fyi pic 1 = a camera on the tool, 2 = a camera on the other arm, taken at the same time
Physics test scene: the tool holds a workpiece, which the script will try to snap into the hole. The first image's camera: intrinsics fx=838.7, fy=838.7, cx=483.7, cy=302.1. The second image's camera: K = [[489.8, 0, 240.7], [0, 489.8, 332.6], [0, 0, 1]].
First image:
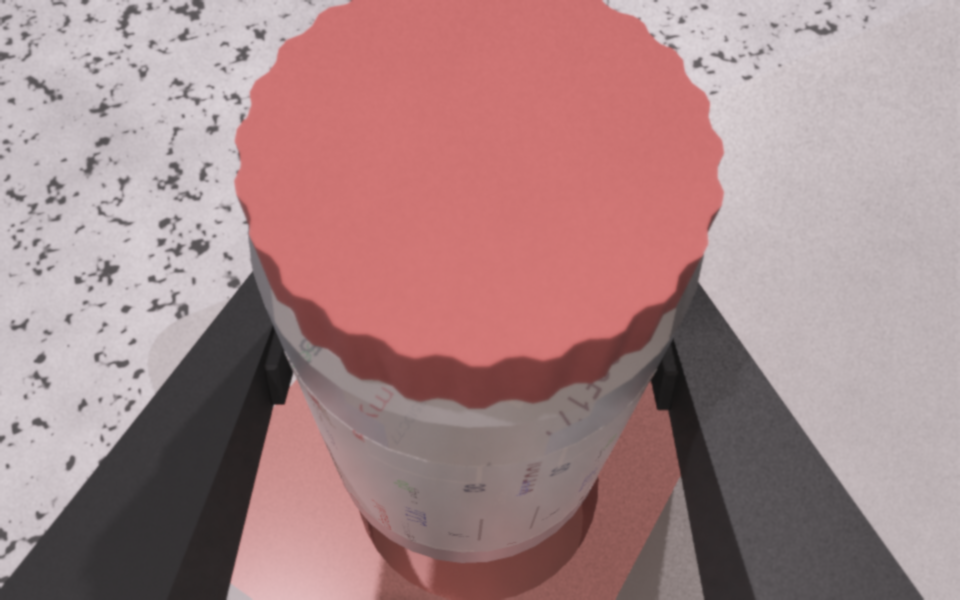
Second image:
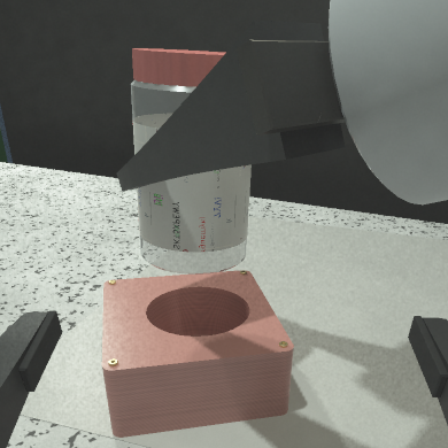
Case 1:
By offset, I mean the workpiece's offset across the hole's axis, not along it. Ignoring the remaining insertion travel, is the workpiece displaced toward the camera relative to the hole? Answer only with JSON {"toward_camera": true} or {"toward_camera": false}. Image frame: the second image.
{"toward_camera": true}

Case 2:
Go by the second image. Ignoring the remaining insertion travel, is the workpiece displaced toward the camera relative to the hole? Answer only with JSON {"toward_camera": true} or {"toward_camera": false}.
{"toward_camera": true}

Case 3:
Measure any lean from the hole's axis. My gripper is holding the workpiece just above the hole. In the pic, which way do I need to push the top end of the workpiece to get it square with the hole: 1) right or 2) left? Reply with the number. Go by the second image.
2

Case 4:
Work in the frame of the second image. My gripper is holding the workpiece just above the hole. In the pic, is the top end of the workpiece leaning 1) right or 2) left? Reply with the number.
1

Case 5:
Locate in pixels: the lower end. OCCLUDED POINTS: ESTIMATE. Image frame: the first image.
[468, 426]

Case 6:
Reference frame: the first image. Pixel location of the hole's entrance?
[477, 475]

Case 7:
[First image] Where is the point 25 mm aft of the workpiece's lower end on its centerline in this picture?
[470, 382]

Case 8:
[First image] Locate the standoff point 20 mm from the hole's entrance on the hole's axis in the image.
[477, 449]

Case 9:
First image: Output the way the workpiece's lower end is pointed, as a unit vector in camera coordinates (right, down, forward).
[-0.03, 0.46, 0.89]

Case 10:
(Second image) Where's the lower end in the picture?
[194, 254]

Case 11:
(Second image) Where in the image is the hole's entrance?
[198, 309]

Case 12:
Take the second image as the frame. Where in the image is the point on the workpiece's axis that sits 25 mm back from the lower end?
[194, 209]

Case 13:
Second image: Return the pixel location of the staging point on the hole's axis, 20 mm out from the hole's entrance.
[197, 278]

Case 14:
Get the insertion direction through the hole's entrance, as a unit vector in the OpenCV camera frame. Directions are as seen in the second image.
[-0.02, 0.85, 0.52]

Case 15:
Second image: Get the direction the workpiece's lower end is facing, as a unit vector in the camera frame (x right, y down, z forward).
[-0.05, 0.86, 0.51]

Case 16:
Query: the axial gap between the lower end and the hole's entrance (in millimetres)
35

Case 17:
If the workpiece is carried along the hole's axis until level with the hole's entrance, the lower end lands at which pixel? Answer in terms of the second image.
[195, 310]

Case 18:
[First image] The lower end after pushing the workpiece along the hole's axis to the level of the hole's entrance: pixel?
[469, 474]

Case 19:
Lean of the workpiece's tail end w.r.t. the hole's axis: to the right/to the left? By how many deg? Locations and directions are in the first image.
1 degree right
